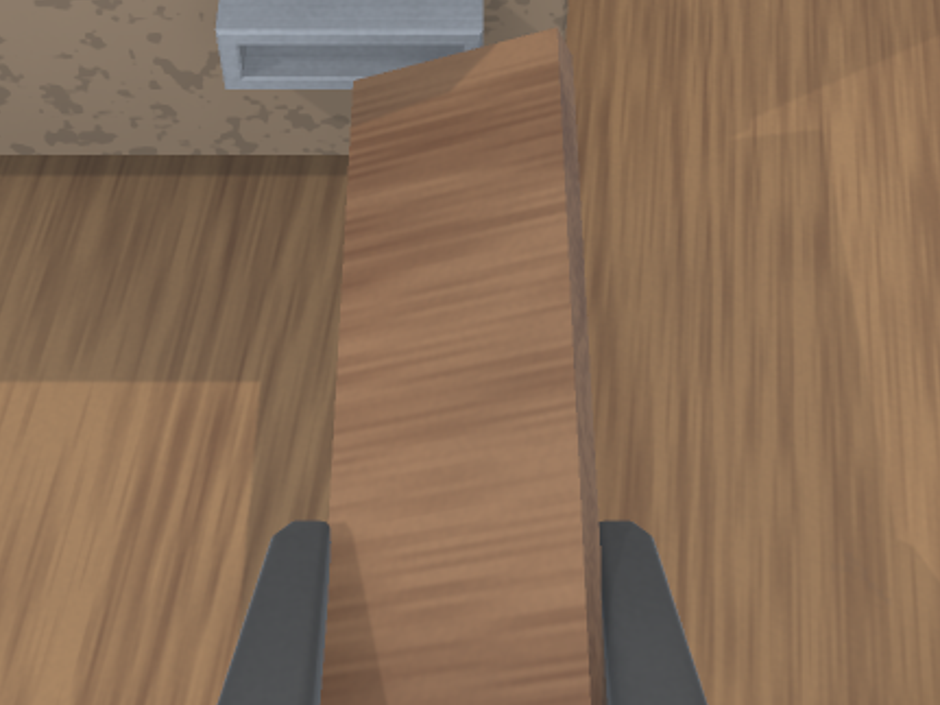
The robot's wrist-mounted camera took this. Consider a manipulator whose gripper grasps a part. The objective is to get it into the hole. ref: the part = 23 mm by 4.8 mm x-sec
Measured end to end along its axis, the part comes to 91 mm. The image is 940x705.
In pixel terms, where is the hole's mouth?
(351, 63)

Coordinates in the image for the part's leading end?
(461, 67)

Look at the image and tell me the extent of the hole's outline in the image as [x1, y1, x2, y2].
[238, 46, 461, 78]

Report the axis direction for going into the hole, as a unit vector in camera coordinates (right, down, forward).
[0.00, -0.76, 0.65]

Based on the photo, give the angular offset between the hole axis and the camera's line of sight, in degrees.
49.5°

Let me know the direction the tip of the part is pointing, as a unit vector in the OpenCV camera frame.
[0.00, -0.76, 0.65]

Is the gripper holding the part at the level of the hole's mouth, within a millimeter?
Yes

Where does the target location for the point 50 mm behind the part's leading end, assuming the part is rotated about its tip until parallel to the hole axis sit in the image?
(461, 508)

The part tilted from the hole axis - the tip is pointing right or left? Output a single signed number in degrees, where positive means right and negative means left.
0.0

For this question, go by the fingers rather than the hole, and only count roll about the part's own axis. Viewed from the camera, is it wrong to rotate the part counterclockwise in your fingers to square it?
Yes

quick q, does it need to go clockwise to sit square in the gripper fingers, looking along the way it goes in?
yes

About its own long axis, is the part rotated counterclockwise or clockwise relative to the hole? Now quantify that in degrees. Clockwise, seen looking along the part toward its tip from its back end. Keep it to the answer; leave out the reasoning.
Counterclockwise, 21.8°

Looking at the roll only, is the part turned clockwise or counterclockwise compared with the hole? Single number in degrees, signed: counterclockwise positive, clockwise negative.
21.8

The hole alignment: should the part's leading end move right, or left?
Left

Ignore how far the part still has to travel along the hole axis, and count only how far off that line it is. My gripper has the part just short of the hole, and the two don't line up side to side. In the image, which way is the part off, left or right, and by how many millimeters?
Right, 11.7 mm

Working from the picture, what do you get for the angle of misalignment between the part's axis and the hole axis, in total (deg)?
0.0°
